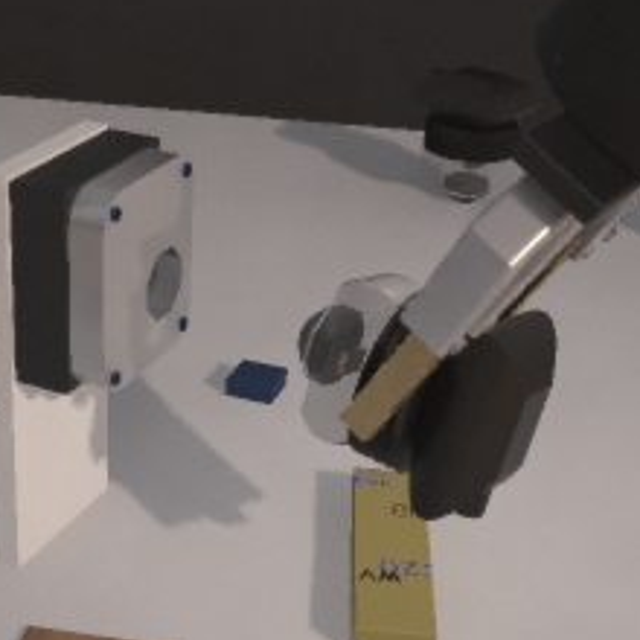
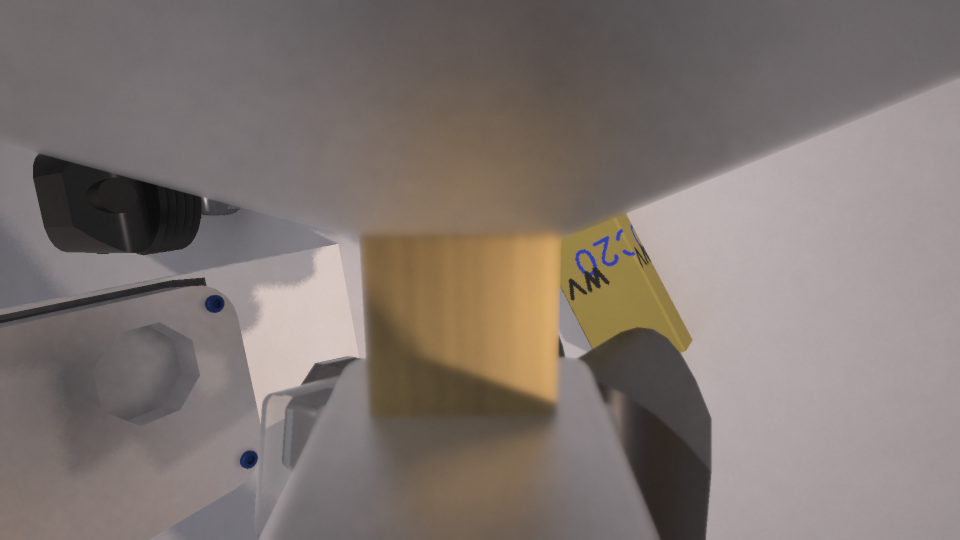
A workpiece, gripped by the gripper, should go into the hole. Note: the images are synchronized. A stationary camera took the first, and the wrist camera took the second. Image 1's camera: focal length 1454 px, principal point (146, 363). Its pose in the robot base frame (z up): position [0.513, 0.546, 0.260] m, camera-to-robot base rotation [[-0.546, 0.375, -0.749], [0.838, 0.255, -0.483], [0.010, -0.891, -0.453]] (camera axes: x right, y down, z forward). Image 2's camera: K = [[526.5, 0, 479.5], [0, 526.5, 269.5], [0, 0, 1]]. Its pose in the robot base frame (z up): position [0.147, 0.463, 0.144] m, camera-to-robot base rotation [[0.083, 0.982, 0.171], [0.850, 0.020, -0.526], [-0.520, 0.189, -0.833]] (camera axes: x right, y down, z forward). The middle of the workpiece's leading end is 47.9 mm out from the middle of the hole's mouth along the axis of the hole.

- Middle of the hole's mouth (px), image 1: (164, 283)
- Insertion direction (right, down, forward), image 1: [-0.88, -0.23, 0.42]
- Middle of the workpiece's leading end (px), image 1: (308, 333)
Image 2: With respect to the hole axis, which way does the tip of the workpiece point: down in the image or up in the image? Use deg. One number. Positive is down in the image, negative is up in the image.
-5
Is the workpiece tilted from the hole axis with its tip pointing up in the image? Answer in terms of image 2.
Yes
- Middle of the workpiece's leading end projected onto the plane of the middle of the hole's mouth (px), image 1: (155, 297)
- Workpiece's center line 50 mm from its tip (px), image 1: (469, 407)
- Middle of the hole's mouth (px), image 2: (150, 373)
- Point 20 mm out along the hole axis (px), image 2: (200, 378)
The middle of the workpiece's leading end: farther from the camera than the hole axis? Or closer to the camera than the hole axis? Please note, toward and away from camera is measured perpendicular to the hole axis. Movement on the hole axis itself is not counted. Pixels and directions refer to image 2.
Farther
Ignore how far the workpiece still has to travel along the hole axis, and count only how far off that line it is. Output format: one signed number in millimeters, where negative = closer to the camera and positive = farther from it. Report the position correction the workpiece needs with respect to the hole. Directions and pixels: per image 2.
-4.5
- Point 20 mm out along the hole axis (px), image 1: (226, 297)
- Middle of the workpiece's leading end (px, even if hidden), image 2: (305, 413)
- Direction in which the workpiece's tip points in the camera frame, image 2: [-0.91, -0.08, 0.40]
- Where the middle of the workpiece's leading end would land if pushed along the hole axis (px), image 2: (165, 394)
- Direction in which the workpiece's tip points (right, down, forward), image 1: [-0.78, -0.39, 0.48]
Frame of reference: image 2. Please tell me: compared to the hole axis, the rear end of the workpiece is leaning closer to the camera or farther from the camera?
Farther
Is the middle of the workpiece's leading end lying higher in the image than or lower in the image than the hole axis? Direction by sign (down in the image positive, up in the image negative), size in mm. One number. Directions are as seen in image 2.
4.1
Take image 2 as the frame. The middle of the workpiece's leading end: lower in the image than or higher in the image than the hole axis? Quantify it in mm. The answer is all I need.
Lower, 4.1 mm
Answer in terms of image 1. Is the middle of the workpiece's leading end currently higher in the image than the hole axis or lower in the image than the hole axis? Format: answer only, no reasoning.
Lower
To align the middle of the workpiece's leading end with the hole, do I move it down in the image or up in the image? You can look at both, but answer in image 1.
Up
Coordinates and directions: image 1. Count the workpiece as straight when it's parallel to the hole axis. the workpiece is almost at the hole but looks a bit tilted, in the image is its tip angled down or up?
its tip is angled up.
